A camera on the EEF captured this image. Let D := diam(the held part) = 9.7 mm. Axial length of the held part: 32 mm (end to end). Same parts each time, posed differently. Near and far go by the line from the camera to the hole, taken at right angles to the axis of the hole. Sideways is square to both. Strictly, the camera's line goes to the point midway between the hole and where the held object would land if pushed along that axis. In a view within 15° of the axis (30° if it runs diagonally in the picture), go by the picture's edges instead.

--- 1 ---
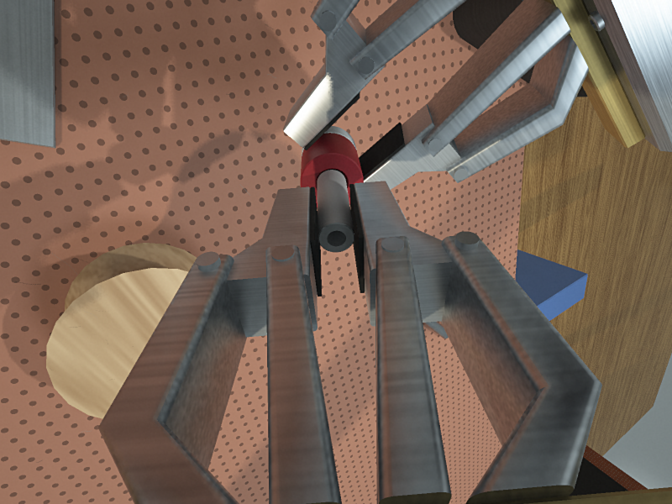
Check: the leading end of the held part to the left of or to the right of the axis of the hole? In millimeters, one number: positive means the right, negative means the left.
-0.2
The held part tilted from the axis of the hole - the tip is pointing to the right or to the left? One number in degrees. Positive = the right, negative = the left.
0
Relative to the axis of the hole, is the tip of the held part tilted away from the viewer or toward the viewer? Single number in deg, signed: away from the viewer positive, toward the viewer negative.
0
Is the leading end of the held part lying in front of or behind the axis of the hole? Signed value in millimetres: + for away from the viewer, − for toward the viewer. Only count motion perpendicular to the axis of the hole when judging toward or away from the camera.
-0.3
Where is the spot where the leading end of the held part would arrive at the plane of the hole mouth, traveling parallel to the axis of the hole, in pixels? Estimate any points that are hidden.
(331, 183)
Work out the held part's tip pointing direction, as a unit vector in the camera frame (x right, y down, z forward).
[-0.06, -0.63, 0.78]

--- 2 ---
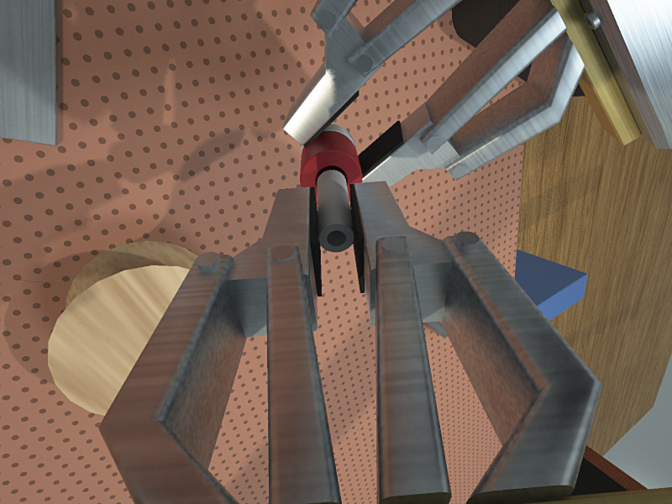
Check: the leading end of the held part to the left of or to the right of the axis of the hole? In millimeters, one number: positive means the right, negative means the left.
0.0
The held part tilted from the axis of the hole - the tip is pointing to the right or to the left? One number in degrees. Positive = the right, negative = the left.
0
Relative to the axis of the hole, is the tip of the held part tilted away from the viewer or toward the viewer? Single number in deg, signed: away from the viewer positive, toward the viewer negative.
0
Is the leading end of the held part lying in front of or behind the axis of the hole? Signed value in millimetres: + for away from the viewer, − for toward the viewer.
0.0
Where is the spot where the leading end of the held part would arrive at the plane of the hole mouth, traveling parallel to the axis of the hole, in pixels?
(331, 181)
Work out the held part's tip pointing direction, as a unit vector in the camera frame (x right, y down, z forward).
[-0.06, -0.63, 0.78]

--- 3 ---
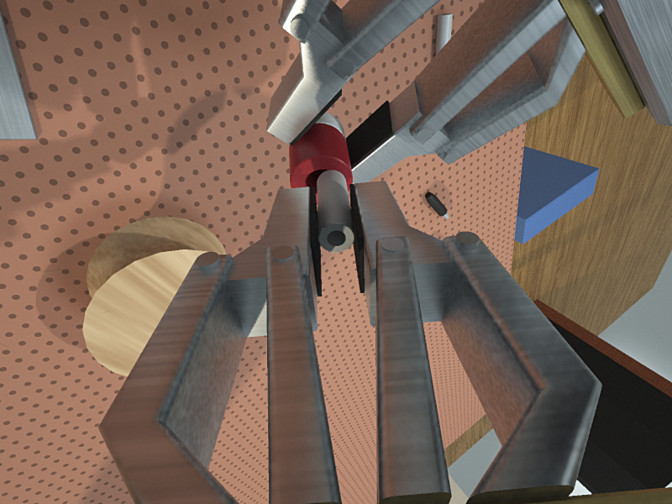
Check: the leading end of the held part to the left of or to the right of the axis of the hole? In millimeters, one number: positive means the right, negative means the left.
3.2
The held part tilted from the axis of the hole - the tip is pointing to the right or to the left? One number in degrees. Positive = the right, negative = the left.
1
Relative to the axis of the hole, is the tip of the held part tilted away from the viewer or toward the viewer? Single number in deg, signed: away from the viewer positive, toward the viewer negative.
14
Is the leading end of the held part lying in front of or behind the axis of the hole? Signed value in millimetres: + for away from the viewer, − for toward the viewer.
-0.2
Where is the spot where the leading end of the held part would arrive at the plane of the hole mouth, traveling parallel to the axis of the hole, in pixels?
(331, 180)
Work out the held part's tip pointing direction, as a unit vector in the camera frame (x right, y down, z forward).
[-0.06, -0.63, 0.78]

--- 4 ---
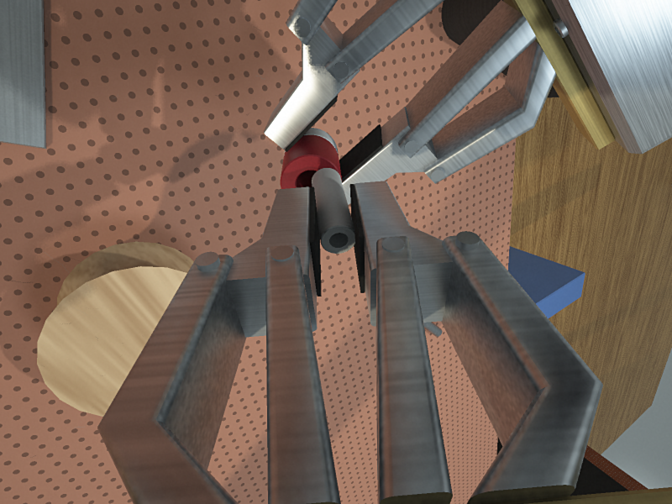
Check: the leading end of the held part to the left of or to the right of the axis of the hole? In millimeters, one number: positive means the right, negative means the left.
5.1
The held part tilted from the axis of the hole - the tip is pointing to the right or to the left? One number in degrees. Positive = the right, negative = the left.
-4
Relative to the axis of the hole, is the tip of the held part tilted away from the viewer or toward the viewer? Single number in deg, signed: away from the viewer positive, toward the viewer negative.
-3
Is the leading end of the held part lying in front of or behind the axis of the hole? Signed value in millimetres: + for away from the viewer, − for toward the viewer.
-3.0
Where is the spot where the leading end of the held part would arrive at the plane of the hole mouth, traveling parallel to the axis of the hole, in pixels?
(326, 176)
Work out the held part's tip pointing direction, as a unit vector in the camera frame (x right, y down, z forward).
[-0.13, -0.66, 0.74]

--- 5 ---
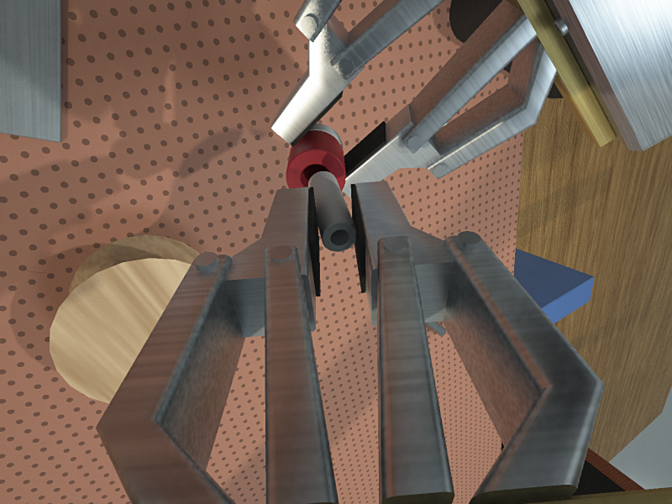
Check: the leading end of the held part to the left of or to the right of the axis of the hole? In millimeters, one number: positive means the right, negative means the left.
2.3
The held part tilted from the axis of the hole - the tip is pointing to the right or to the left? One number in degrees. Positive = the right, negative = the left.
-8
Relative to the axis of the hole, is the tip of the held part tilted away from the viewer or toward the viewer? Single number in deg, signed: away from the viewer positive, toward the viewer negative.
1
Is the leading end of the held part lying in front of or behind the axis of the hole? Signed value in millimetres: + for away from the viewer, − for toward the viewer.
-1.7
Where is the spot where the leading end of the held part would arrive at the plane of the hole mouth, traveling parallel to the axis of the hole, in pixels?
(322, 174)
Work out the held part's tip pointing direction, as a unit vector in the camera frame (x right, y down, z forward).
[-0.18, -0.60, 0.78]

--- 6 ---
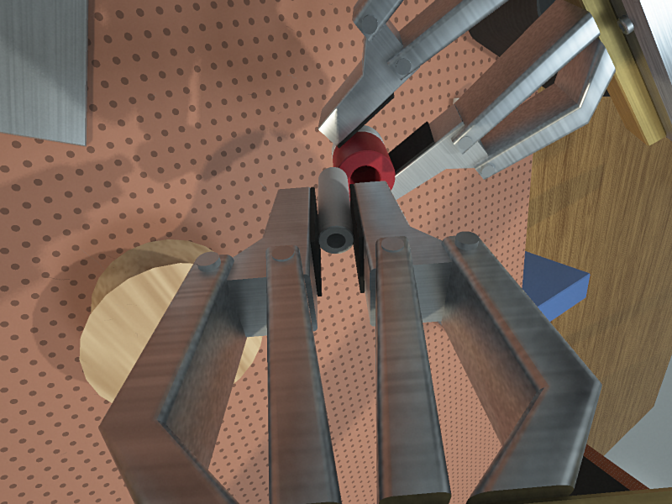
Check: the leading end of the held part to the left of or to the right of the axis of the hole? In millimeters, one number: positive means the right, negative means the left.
-10.8
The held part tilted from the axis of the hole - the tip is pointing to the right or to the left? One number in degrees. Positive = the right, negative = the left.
2
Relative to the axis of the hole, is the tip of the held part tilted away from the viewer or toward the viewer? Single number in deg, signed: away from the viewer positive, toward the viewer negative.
-3
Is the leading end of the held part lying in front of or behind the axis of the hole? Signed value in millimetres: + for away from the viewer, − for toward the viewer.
-4.6
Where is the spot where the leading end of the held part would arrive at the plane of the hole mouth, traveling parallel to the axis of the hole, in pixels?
(332, 173)
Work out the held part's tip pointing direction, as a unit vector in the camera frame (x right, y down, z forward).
[-0.04, -0.67, 0.74]

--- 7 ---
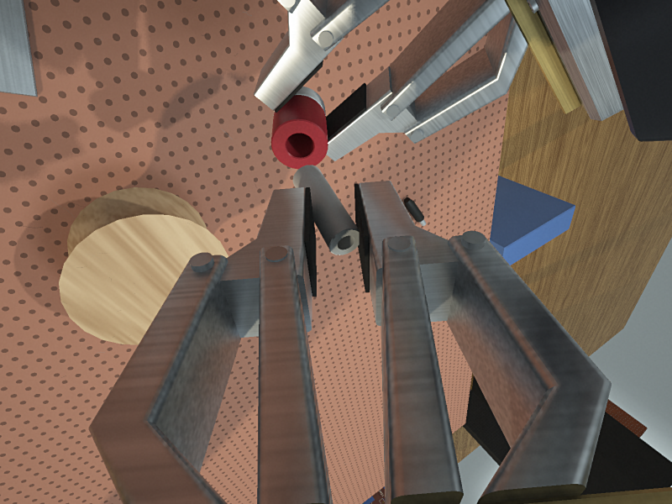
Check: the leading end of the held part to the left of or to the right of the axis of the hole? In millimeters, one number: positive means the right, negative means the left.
2.5
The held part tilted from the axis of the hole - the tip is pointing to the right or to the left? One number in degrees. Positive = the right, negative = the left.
-19
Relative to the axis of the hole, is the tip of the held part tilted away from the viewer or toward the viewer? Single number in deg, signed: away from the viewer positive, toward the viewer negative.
3
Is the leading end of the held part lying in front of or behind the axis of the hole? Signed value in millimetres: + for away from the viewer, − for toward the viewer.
-3.6
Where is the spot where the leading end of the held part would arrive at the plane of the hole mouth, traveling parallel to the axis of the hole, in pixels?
(306, 137)
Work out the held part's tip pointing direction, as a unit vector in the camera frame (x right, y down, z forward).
[-0.39, -0.69, 0.61]

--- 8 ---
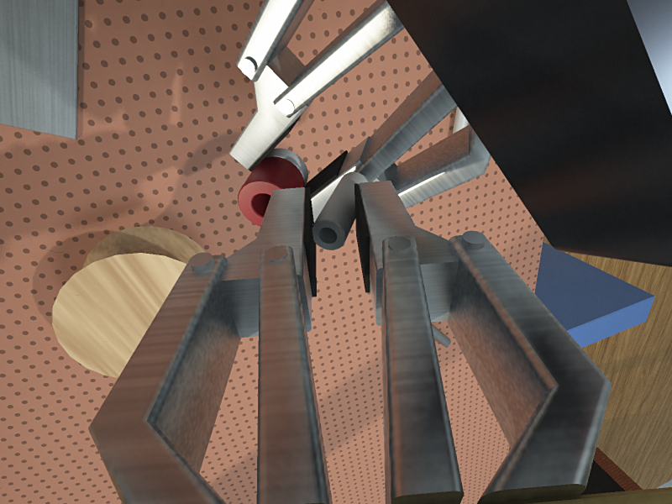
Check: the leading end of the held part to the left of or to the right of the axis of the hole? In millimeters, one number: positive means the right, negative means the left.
26.0
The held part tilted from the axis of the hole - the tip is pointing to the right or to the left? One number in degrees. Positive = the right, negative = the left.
8
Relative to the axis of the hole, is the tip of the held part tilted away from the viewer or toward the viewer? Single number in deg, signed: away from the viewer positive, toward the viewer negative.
2
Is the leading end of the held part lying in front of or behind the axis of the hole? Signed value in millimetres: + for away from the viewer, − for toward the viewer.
-22.3
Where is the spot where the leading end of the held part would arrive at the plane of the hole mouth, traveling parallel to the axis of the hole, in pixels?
(354, 184)
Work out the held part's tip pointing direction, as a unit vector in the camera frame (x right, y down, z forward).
[0.25, -0.58, 0.77]
